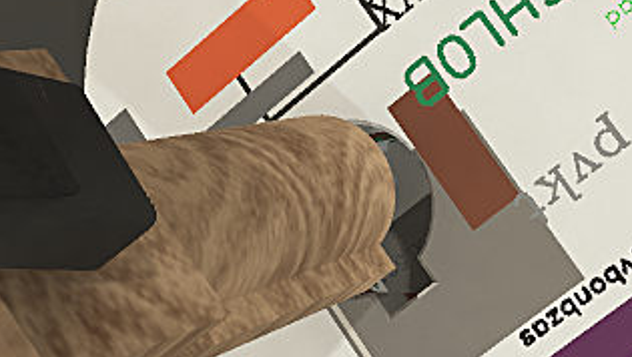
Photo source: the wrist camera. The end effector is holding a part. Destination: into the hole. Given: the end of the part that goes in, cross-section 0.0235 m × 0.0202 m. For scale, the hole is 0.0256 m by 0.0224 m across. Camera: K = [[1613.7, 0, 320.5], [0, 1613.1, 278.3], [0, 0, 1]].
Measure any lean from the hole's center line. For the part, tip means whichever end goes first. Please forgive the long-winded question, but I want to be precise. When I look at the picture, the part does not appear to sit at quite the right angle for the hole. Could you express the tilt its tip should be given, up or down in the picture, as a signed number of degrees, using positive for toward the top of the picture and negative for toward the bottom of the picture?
-9°

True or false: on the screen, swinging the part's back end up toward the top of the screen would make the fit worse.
False

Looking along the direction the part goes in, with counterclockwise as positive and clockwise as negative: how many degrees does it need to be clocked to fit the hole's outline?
2°

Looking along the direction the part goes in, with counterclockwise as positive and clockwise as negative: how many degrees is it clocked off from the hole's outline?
-2°

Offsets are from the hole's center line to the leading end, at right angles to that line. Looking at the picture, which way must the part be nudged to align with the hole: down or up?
Down

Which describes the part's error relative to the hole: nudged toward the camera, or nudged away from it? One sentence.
It's nudged away from the camera.
